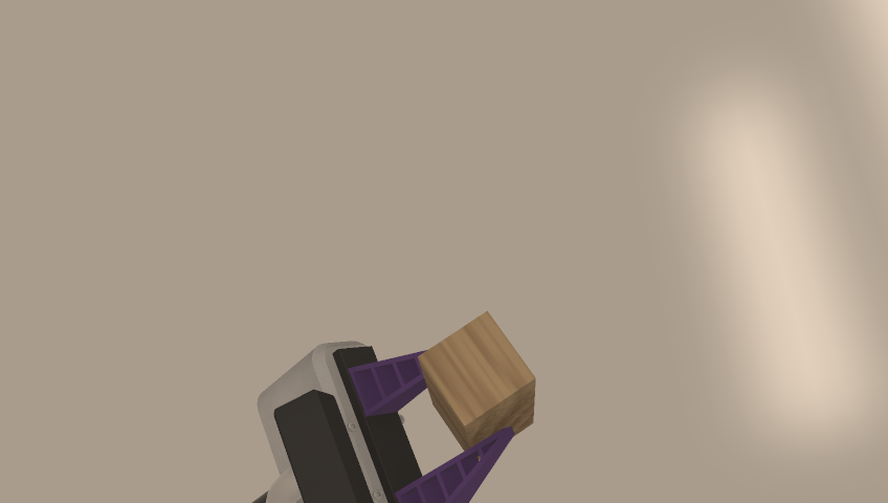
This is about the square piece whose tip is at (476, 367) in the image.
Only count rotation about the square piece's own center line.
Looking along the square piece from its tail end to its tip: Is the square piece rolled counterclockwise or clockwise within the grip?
clockwise
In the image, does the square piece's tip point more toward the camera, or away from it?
toward
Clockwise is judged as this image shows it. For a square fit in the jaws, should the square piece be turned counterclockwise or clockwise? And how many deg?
clockwise, 12°
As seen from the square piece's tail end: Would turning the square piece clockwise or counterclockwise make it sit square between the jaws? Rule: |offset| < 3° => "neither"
counterclockwise
